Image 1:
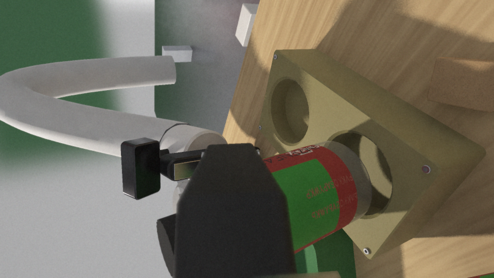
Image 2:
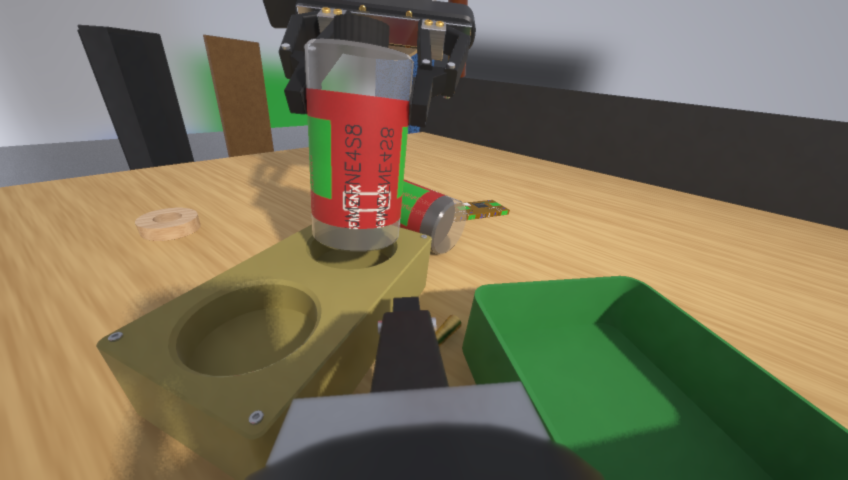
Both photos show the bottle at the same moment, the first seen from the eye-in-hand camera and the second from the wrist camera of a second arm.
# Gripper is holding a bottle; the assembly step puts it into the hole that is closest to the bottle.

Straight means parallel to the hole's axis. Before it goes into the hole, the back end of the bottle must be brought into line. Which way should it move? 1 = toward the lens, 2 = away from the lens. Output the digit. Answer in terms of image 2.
1
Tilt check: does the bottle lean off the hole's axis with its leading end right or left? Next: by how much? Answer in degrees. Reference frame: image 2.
Left, 2 degrees
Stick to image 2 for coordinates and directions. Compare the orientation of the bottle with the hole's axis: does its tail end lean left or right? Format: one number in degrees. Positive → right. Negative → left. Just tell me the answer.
2
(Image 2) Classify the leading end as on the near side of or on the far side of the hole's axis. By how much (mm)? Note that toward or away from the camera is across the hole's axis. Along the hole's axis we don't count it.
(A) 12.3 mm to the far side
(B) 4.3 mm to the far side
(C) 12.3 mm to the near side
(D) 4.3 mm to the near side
D
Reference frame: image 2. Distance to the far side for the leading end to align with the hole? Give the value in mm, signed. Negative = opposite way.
4.3
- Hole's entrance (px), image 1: (351, 174)
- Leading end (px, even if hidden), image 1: (336, 180)
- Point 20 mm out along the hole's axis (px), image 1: (329, 181)
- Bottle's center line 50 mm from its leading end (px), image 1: (277, 203)
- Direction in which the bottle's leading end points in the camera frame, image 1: [0.83, -0.20, 0.51]
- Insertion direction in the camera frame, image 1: [0.88, -0.16, 0.45]
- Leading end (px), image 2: (356, 234)
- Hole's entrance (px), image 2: (353, 243)
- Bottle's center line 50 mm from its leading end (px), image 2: (358, 155)
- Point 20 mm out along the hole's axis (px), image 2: (352, 216)
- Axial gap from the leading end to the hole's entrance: 9.4 mm
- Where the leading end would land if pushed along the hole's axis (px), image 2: (357, 247)
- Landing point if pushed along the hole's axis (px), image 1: (346, 177)
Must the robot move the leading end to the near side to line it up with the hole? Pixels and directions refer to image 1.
Yes
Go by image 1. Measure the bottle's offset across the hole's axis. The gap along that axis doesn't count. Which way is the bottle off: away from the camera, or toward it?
away
